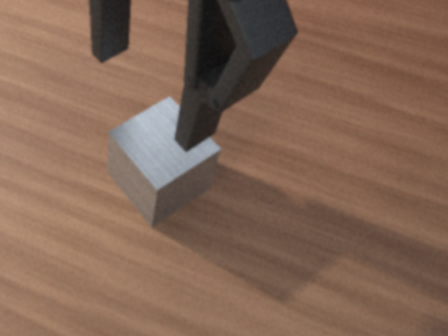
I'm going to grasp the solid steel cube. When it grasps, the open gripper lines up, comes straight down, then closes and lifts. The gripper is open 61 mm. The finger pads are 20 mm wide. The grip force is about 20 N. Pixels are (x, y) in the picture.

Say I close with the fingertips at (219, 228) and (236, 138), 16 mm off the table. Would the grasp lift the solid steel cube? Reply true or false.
false
